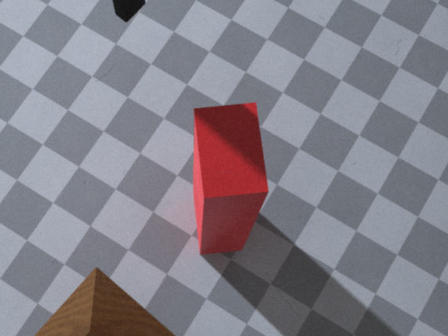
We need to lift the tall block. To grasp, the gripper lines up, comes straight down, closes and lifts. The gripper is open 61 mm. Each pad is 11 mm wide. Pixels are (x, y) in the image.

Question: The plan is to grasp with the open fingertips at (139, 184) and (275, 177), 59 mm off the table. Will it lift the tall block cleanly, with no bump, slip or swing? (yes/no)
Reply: yes
